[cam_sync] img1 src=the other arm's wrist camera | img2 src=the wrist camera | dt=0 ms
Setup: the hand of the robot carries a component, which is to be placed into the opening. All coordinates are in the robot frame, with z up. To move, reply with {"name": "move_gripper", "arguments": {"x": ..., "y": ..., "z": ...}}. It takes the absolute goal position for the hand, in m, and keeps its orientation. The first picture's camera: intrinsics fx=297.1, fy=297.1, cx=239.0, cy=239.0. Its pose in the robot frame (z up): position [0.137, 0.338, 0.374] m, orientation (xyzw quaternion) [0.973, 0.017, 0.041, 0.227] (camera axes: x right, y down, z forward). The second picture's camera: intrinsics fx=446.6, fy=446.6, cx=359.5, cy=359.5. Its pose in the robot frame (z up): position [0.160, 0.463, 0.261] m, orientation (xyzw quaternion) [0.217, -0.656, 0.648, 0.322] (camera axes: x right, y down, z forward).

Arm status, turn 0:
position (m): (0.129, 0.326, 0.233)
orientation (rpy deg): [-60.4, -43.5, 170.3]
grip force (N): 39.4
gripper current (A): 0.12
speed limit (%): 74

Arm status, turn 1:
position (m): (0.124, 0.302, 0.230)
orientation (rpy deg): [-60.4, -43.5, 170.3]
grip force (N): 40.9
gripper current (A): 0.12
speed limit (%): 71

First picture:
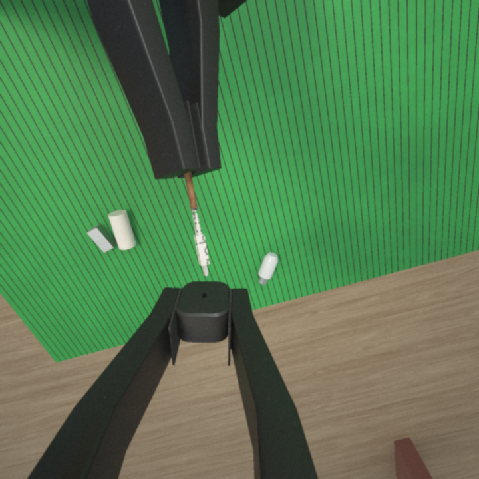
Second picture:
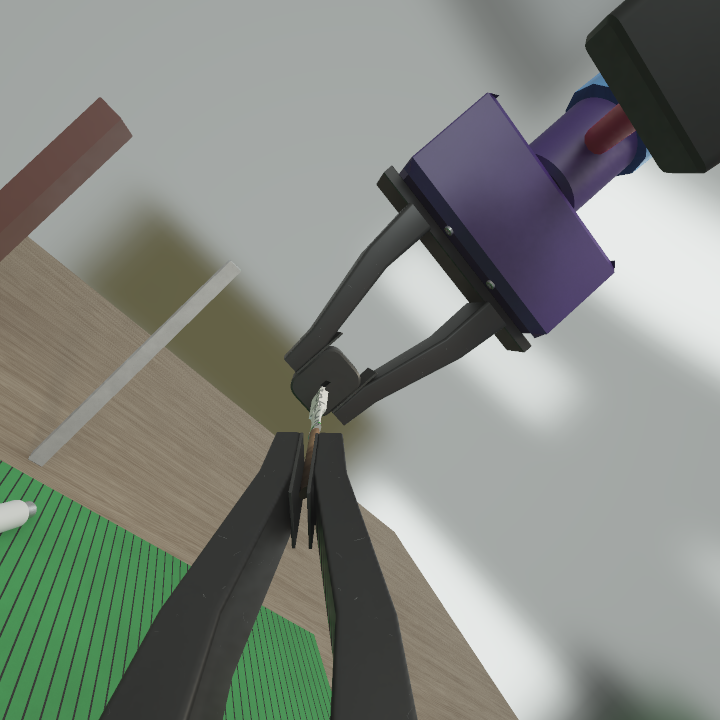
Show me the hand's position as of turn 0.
(0.129, 0.326, 0.233)
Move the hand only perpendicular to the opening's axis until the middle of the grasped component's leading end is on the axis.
{"name": "move_gripper", "arguments": {"x": 0.123, "y": 0.302, "z": 0.232}}
